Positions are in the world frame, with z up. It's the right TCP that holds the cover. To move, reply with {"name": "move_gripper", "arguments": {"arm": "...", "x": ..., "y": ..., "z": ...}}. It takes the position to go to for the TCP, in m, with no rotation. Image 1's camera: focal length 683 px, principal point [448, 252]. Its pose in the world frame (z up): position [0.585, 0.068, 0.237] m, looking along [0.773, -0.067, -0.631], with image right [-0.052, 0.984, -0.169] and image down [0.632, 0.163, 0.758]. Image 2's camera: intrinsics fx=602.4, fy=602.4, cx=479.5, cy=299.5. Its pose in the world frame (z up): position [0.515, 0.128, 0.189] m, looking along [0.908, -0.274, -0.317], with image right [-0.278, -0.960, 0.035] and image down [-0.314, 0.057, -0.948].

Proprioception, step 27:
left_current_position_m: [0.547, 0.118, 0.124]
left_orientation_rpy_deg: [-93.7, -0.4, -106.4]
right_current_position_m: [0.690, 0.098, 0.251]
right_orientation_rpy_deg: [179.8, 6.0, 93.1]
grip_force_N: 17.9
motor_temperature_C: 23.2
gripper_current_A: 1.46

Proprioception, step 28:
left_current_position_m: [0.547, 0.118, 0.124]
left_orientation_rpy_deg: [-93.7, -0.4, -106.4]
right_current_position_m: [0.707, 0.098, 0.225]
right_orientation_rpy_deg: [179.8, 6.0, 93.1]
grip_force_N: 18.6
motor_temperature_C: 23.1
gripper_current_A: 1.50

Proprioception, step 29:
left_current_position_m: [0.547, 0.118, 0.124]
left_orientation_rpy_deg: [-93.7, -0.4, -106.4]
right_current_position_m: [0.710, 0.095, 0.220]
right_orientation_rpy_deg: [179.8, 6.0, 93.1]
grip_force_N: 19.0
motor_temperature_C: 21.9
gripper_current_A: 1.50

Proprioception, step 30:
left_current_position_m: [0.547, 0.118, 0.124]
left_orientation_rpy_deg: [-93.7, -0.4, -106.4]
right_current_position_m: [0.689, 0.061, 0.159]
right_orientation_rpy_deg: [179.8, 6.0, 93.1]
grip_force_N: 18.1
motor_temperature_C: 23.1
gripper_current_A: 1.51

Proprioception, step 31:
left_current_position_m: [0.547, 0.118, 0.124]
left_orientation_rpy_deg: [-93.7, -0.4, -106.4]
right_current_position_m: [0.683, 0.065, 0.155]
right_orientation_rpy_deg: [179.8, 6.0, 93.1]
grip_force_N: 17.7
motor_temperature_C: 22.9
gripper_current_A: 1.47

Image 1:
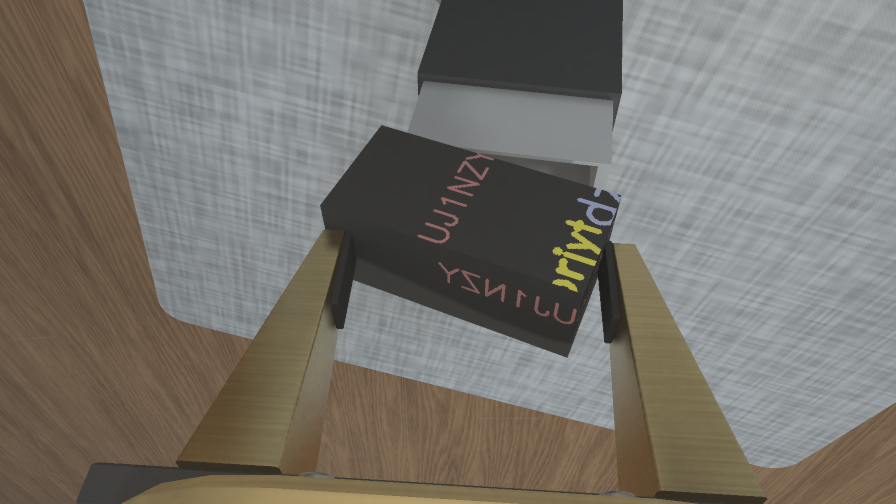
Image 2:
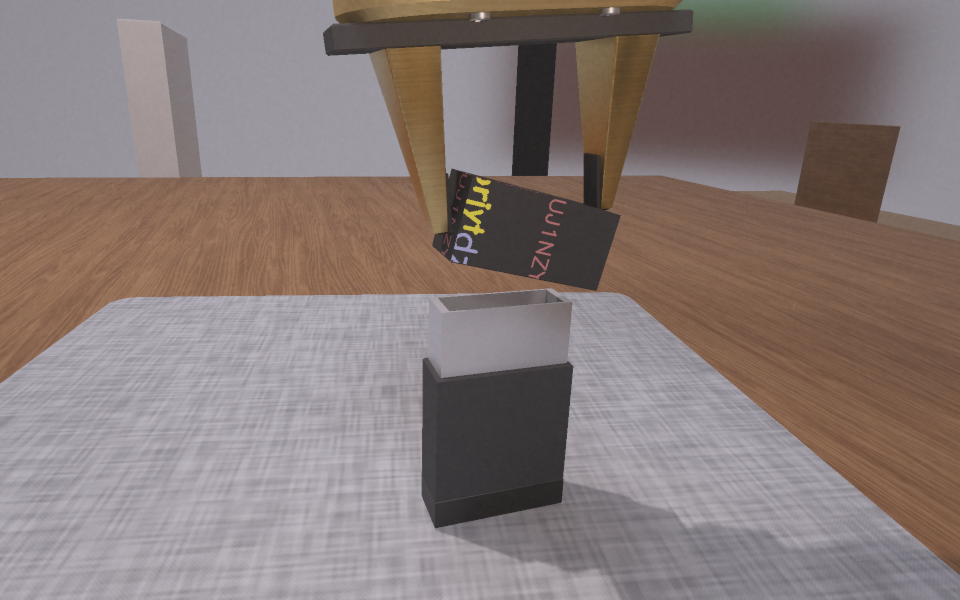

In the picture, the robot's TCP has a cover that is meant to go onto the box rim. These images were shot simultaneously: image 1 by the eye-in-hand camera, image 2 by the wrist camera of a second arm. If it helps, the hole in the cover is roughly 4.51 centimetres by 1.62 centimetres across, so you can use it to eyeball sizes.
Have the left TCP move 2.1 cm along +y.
{"name": "move_gripper", "arguments": {"arm": "left", "x": 0.547, "y": 0.139, "z": 0.124}}

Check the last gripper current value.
1.47 A

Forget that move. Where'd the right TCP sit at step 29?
[0.710, 0.095, 0.220]
